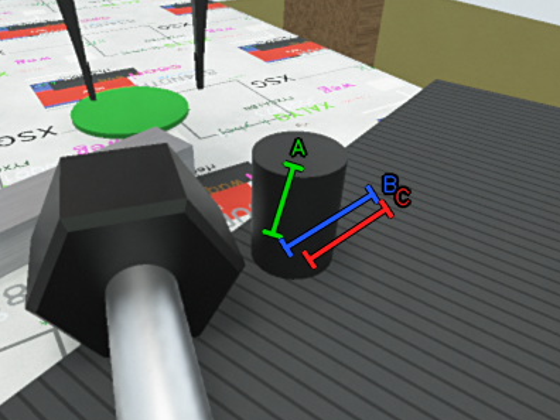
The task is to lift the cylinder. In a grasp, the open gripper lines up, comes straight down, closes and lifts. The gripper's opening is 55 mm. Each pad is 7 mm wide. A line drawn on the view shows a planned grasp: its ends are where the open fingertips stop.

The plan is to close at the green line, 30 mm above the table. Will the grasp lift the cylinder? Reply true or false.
true
